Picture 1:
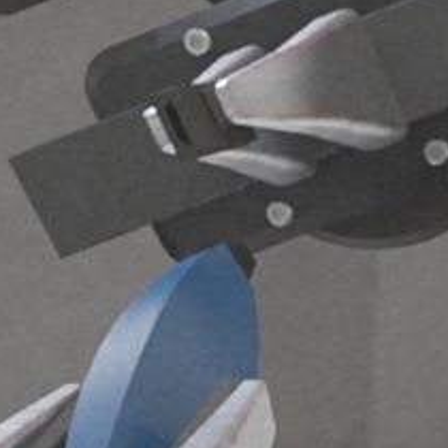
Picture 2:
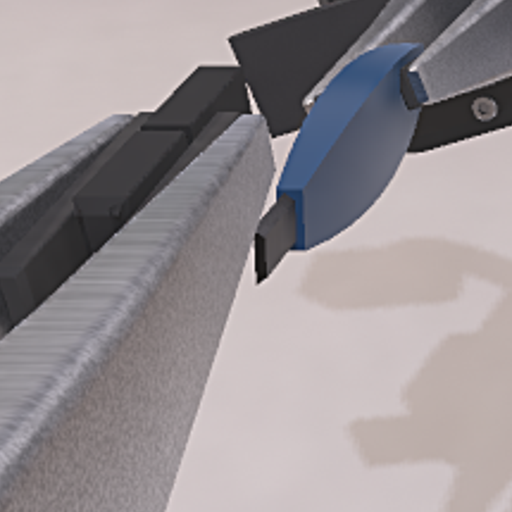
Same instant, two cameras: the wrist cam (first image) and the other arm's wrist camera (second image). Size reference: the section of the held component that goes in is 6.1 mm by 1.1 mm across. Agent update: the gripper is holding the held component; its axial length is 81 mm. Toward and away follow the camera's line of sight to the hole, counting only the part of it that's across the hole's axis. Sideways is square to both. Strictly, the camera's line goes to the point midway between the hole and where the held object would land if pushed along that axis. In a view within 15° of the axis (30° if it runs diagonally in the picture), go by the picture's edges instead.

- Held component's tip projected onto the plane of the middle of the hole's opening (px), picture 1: [247, 241]
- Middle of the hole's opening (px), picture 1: [176, 124]

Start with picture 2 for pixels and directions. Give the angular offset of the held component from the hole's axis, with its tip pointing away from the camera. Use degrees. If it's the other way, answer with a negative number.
-12

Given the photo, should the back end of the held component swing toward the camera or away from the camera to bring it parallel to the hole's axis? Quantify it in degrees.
Toward, 12°
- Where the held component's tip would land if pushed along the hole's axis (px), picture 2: [249, 274]

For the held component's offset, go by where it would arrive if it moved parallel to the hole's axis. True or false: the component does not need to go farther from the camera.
True
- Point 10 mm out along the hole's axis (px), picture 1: [147, 129]
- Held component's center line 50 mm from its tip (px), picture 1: [171, 398]
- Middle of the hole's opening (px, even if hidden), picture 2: [231, 111]

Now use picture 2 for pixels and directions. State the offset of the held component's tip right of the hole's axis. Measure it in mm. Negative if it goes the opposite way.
+9.8

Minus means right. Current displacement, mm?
-9.8 mm
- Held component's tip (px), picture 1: [240, 244]
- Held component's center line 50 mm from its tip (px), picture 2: [372, 118]
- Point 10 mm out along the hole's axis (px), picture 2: [271, 64]
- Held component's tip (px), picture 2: [260, 257]

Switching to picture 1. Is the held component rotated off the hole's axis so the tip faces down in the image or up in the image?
Up
